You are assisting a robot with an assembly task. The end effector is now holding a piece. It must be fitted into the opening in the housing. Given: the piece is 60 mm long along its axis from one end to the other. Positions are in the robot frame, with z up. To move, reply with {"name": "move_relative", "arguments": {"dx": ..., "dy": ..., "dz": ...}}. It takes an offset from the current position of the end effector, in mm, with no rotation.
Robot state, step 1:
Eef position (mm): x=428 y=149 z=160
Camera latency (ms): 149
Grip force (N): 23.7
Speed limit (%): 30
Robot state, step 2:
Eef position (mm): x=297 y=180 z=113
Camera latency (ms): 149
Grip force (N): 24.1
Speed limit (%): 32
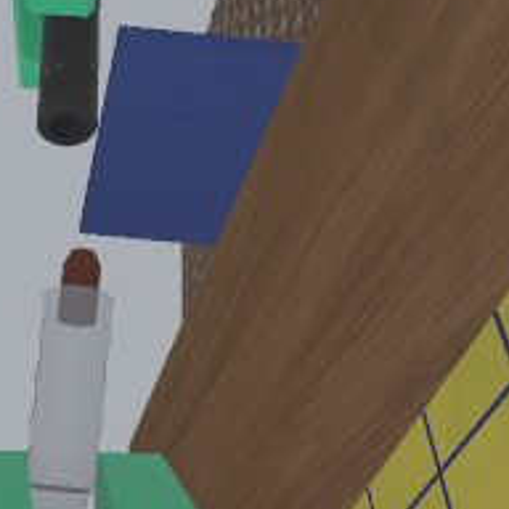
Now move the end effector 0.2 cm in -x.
{"name": "move_relative", "arguments": {"dx": -2, "dy": 0, "dz": 0}}
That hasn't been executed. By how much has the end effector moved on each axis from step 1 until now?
x=-131 y=31 z=-47
